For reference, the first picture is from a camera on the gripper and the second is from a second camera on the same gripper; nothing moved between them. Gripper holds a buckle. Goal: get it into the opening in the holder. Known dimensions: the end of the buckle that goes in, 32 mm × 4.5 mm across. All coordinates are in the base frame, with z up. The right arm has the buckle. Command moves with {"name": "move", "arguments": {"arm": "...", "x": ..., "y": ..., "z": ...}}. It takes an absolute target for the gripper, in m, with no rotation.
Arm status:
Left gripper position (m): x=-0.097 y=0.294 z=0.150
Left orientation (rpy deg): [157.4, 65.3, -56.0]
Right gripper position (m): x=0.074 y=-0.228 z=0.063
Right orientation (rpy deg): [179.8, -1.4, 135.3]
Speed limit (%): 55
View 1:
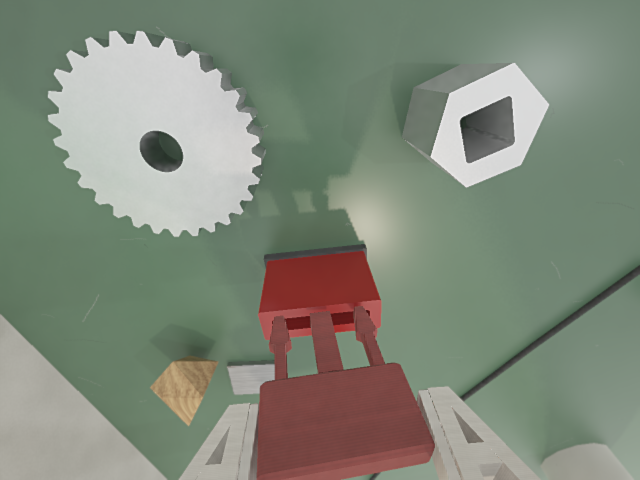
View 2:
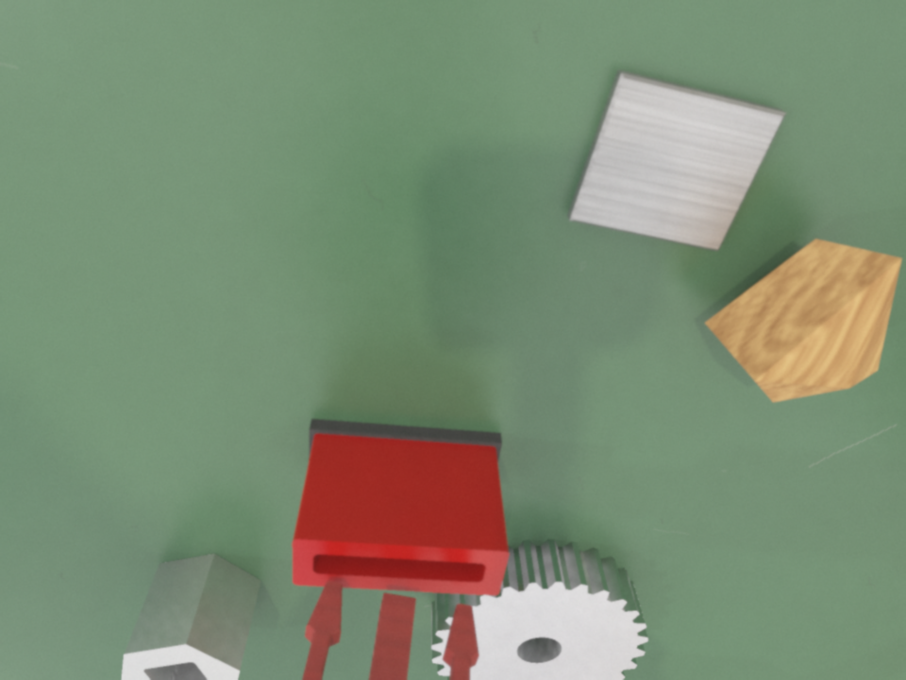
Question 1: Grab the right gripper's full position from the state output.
x=0.074 y=-0.228 z=0.063
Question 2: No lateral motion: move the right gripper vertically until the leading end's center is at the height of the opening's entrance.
{"name": "move", "arguments": {"arm": "right", "x": 0.074, "y": -0.228, "z": 0.060}}
